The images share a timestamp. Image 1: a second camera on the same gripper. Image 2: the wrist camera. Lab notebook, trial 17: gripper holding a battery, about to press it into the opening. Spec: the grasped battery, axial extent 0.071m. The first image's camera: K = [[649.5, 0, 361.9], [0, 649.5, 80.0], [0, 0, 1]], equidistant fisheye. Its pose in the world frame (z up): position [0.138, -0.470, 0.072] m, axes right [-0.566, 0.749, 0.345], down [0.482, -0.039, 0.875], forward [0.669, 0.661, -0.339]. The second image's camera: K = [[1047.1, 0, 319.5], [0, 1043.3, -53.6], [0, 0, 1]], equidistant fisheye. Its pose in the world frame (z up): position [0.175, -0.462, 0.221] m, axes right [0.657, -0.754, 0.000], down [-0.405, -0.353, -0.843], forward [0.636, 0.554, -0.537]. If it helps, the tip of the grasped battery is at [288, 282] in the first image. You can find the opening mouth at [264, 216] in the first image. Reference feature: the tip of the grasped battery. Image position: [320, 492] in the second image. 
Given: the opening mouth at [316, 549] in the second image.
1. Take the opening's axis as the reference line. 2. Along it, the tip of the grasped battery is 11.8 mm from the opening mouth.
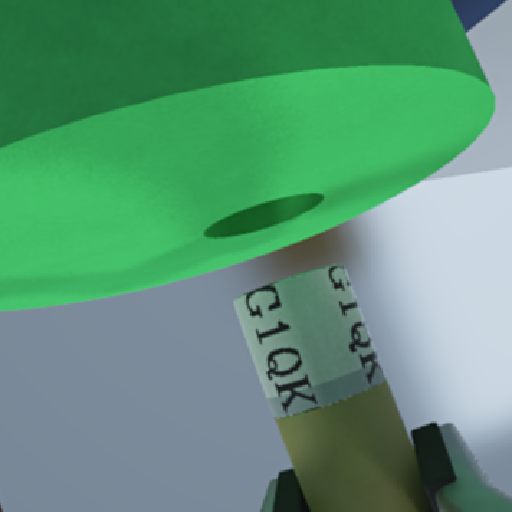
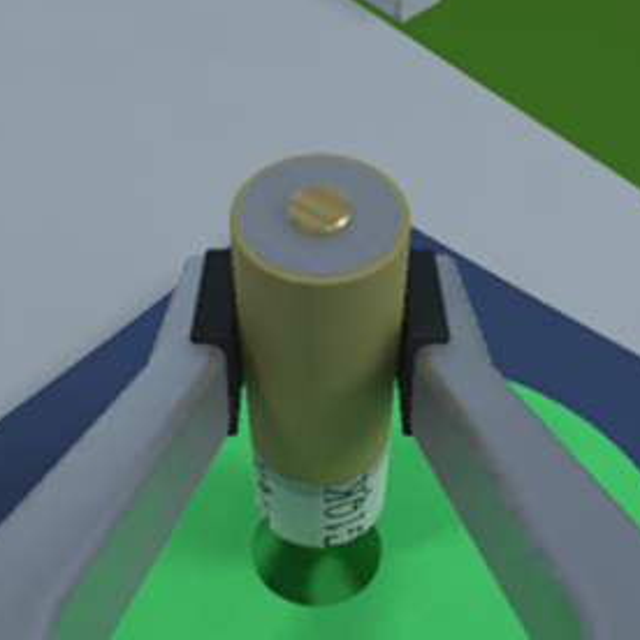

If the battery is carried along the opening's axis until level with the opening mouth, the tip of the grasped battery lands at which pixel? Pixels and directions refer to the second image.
[320, 522]
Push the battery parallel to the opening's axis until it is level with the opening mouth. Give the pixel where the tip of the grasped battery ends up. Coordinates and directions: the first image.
[267, 222]
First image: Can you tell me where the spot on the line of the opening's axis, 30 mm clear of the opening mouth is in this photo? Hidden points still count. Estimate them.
[321, 379]
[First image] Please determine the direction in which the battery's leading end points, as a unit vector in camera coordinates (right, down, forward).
[-0.34, -0.88, 0.34]
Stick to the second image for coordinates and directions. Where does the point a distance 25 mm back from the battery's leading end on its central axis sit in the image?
[320, 416]
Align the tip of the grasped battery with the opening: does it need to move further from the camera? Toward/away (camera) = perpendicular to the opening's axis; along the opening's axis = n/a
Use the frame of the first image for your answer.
no
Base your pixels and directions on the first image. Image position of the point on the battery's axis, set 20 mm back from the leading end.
[326, 386]
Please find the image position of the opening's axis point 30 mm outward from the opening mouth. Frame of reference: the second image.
[315, 469]
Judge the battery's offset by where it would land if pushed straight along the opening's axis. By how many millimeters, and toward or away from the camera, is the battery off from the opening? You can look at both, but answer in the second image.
5.4 mm away from the camera.
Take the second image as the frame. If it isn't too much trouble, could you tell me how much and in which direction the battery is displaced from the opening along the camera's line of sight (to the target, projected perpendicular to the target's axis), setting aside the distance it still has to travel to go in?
5.4 mm away from the camera
